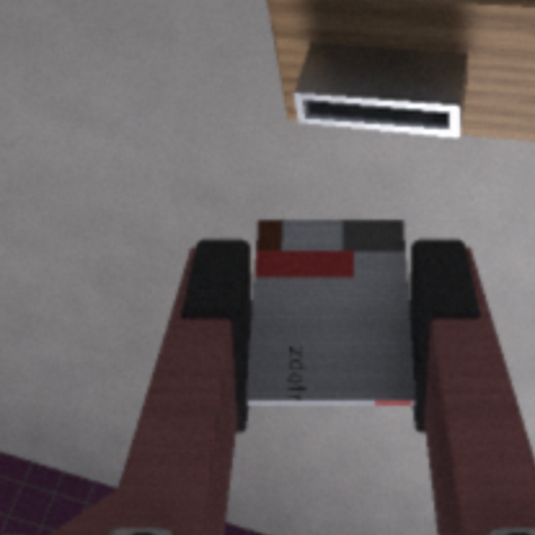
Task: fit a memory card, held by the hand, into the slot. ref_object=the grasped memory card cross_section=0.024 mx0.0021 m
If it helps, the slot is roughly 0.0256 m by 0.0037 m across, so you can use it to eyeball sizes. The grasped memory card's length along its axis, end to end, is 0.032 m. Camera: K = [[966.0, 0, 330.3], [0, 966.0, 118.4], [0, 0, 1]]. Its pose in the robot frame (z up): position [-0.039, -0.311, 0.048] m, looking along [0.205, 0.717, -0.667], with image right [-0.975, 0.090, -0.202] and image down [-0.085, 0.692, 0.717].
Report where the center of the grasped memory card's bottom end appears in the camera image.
[330, 223]
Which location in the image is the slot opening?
[376, 115]
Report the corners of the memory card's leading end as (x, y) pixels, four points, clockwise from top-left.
[257, 219], [403, 219], [403, 227], [258, 227]
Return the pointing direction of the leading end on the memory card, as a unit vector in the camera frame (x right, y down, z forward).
[0.00, -0.73, 0.69]
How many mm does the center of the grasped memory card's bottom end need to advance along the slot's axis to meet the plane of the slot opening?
23.1 mm
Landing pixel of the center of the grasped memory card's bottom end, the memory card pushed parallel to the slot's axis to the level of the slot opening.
[356, 122]
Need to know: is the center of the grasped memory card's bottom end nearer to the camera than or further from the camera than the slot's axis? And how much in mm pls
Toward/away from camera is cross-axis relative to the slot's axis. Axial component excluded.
3.3 mm further
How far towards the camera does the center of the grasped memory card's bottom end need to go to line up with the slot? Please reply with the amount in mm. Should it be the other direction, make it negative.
3.3
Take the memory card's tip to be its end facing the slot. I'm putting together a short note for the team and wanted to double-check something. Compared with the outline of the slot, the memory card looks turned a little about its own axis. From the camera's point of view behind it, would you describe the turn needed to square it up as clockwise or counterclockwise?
Counterclockwise
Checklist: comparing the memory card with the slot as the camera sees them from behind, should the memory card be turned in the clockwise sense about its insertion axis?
No
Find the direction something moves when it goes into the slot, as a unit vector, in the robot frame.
[0.00, 0.00, -1.00]
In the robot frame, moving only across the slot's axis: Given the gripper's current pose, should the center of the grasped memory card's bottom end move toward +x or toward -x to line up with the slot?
-x
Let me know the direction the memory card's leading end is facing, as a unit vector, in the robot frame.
[0.20, -0.01, -0.98]
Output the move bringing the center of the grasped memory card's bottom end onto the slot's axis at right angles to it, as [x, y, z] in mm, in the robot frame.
[-3.8, -2.5, 0.0]
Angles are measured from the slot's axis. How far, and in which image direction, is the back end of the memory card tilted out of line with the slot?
12° to the right
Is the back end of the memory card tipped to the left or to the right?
right
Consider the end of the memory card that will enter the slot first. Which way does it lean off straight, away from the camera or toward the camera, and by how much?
Away from the camera, 2°
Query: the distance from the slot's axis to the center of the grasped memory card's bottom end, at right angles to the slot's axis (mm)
4.5
